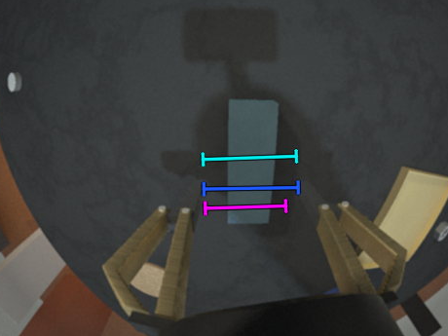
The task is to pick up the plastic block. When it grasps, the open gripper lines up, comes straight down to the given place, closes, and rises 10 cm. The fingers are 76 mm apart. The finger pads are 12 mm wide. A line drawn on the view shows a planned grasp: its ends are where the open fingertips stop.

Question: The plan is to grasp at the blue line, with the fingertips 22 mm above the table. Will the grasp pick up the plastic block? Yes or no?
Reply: No
